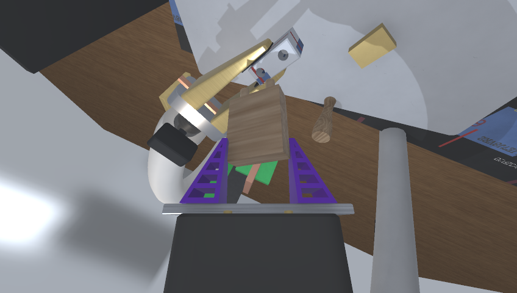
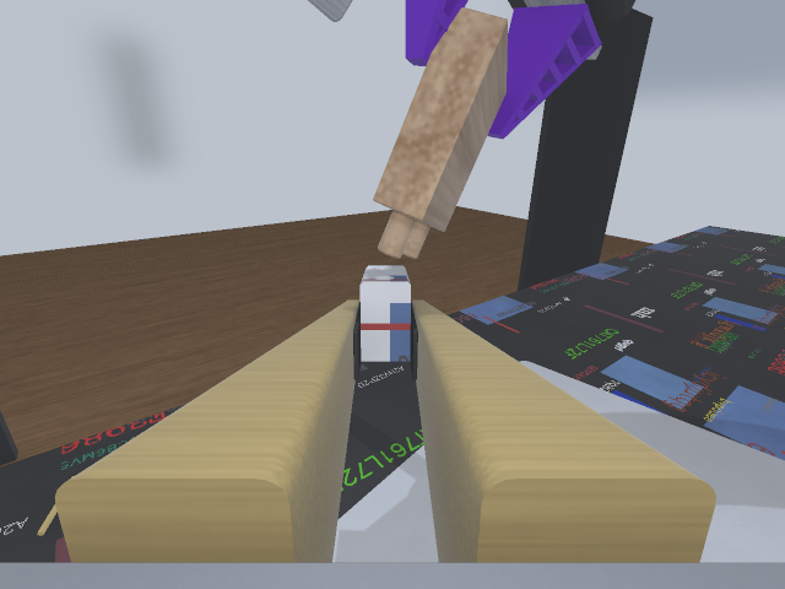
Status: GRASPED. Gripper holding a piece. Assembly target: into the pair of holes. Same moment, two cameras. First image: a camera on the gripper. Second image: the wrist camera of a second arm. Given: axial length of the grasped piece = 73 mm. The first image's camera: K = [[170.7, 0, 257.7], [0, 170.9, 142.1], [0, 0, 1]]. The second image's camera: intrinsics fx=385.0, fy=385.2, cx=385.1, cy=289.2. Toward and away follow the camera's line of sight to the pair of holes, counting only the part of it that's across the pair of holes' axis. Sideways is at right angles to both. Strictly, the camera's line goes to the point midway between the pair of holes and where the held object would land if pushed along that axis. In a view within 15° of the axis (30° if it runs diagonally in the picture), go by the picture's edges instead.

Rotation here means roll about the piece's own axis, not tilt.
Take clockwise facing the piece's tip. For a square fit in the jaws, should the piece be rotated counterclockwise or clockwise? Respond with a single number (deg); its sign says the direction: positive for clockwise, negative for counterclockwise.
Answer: -26
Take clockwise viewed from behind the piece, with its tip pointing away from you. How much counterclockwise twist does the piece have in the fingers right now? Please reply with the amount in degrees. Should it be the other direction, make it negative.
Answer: 26
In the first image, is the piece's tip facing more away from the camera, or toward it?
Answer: Away
